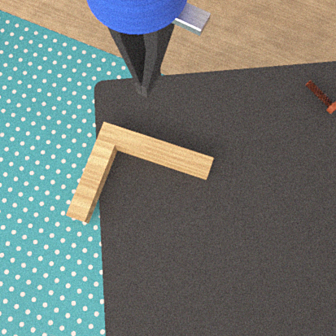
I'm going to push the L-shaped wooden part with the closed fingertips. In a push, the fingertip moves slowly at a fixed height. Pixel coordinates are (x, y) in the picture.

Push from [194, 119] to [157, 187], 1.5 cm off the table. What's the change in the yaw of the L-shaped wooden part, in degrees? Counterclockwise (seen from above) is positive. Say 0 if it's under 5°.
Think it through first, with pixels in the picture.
In the picture, it goes mostly down.
The center of mass is at [129, 163].
The push's line passes right of the center of mass.
Pushing down, right of the center of mass, turns it clockwise.
Answer: -38
